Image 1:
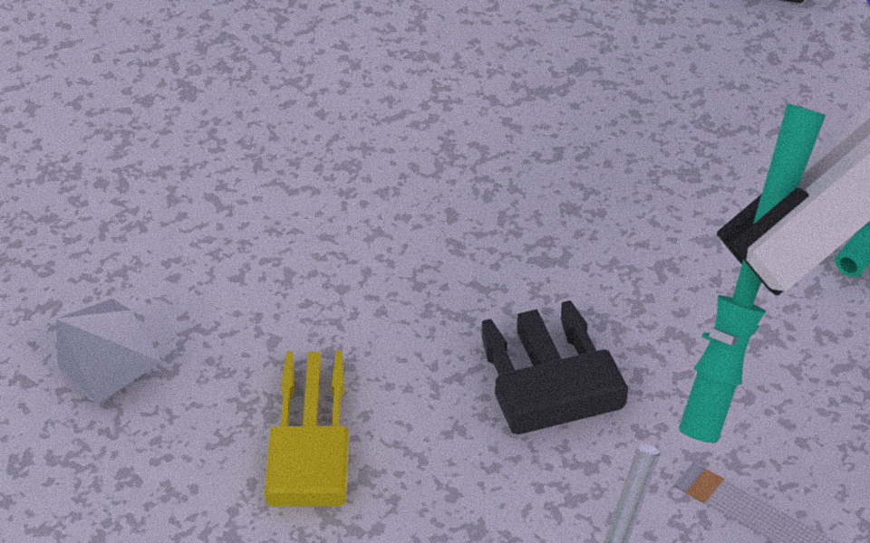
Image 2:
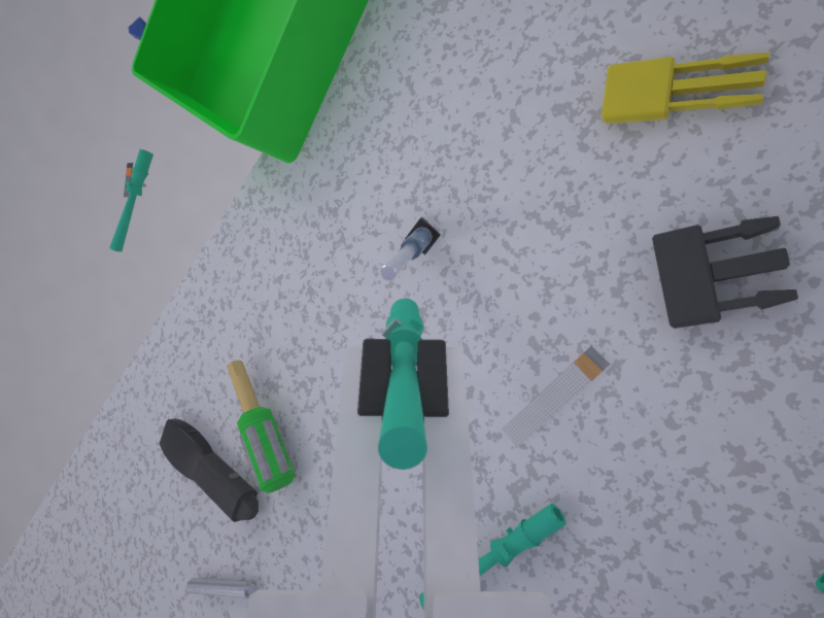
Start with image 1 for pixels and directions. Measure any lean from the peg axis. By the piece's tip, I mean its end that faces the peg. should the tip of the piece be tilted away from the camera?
yes

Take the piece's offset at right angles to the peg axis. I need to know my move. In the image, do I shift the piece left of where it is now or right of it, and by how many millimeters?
Left of it, 9 mm

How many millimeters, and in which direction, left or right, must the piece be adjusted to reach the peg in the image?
9 mm, left

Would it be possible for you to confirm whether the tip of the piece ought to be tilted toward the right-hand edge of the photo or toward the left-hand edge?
It ought to be tilted toward the left-hand edge.

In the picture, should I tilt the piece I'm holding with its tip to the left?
Yes

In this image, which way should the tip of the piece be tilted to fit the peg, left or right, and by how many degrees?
Left, 1.6 degrees

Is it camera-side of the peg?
No.

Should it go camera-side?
Yes.

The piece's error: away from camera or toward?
Away from the camera.
